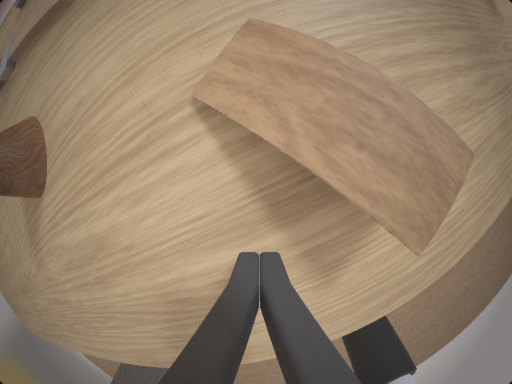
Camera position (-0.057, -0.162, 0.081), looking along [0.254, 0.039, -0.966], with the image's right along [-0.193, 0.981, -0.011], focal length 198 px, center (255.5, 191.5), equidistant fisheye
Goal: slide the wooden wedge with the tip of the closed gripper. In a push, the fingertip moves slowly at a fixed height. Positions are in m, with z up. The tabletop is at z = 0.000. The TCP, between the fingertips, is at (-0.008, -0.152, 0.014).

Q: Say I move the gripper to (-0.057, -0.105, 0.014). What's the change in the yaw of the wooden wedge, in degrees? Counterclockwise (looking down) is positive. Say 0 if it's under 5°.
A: 33

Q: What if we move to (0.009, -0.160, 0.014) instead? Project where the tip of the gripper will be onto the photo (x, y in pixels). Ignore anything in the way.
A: (233, 293)

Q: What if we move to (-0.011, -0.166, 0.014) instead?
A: (226, 254)
